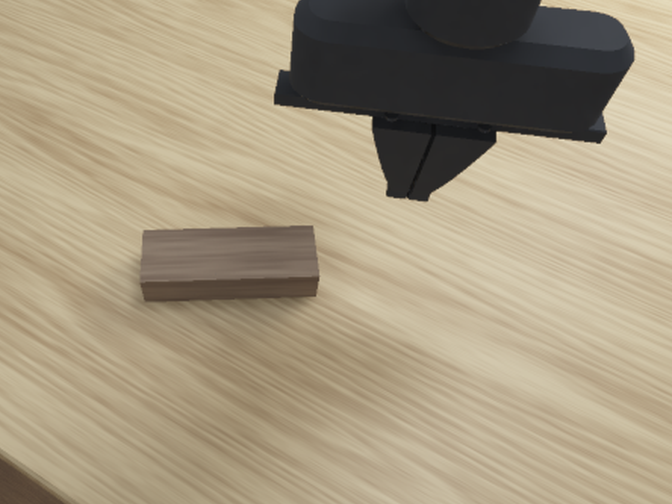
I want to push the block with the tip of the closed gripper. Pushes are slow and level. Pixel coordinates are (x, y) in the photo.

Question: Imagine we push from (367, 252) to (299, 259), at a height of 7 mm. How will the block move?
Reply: It slides along with almost no turn.
